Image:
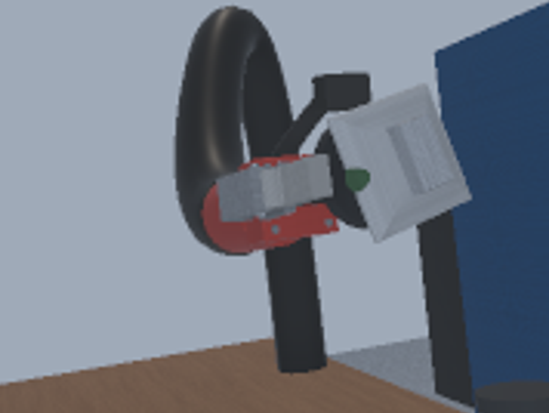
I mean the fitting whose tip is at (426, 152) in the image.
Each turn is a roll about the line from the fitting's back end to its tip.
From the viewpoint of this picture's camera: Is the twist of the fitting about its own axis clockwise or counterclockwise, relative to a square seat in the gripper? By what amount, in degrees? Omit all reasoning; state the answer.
Counterclockwise, 15 deg

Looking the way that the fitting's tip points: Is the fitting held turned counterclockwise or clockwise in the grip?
Clockwise
